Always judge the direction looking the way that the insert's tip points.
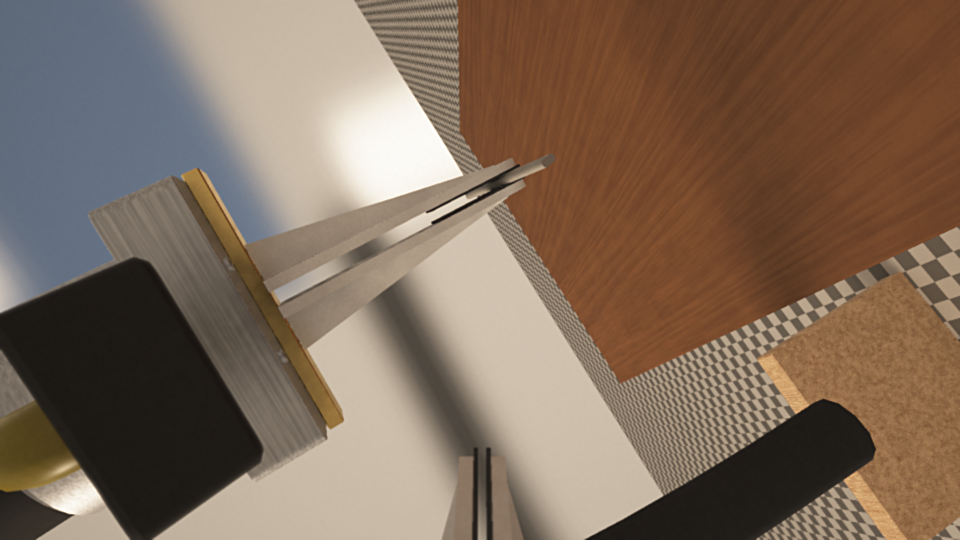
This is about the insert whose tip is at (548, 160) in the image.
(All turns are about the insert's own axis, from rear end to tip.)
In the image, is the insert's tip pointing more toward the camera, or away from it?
Toward
